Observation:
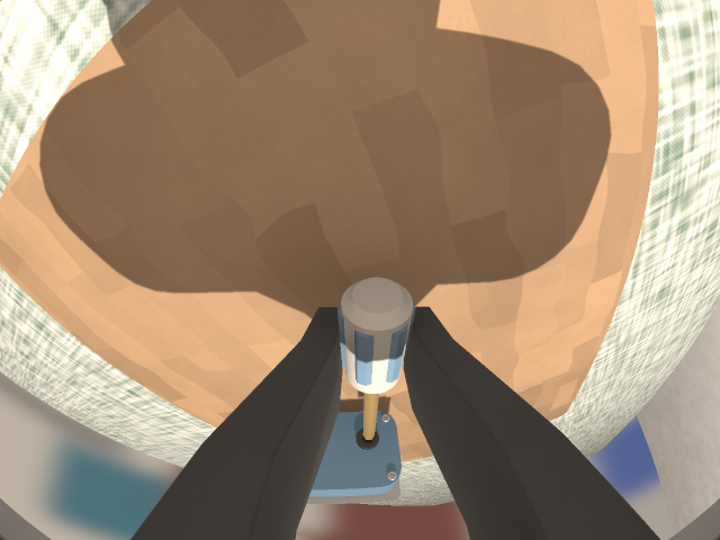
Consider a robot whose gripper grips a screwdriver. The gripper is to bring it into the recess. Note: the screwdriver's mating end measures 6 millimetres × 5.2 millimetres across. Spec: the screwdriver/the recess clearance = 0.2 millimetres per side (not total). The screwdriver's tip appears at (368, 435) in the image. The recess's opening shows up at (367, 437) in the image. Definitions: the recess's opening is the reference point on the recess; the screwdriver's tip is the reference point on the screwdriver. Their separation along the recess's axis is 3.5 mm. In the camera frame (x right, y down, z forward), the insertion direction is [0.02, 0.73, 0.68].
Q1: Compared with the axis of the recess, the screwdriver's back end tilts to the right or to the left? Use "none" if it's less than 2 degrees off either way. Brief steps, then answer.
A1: Tip at (368, 435)
50 mm back along its center line: (371, 393)
If it were straight, that would be at (368, 398)
The difference has a component of 2.9 px to the right
At about 2.56 px/mm, that's 2.9 / 2.56 = 1.1 mm
Its back end leans asin(1.1 / 50) = 1° that way, so its tip points to the left
Answer: none
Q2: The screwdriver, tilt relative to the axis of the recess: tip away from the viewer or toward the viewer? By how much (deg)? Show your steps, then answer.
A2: Tip at (368, 435)
50 mm back along its center line: (371, 393)
If it were straight, that would be at (368, 398)
The difference has a component of 5.0 px away from the viewer
At about 2.27 px/mm, that's 5.0 / 2.27 = 2.2 mm
Its back end leans asin(2.2 / 50) = 3° that way, so its tip points toward the viewer
Answer: 3 degrees toward
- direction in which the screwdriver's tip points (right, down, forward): [0.00, 0.76, 0.65]
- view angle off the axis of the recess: 17 degrees
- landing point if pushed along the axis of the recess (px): (368, 437)
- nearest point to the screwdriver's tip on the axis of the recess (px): (367, 435)
